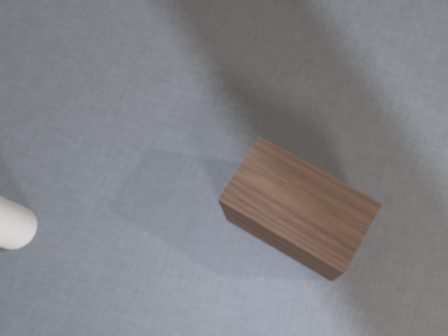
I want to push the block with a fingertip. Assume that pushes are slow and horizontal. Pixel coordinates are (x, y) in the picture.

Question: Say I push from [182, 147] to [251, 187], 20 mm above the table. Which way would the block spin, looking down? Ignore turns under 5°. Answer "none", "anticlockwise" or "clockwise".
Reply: none
